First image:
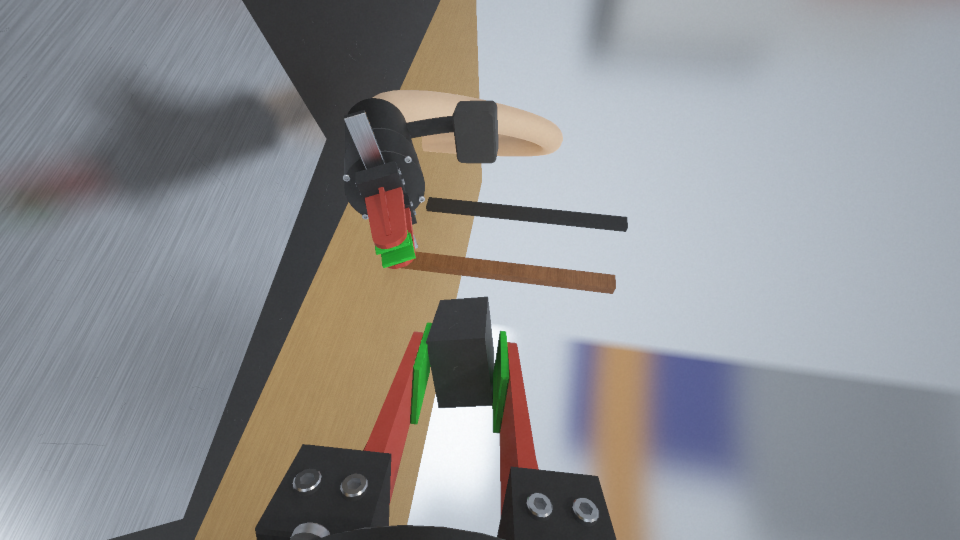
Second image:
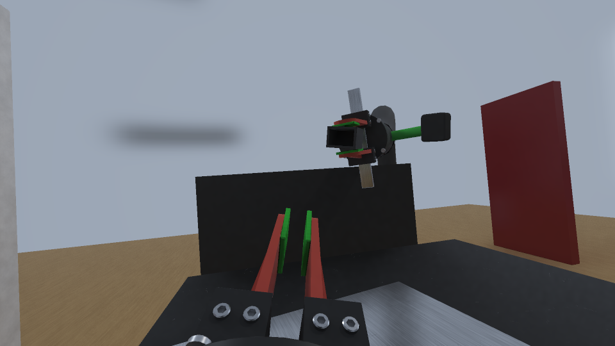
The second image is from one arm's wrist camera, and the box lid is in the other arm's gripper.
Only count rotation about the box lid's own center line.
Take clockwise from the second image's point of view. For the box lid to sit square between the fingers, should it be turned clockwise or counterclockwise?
counterclockwise
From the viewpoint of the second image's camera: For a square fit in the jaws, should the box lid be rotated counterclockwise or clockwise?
counterclockwise
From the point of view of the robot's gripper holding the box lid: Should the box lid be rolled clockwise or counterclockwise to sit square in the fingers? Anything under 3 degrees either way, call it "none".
clockwise
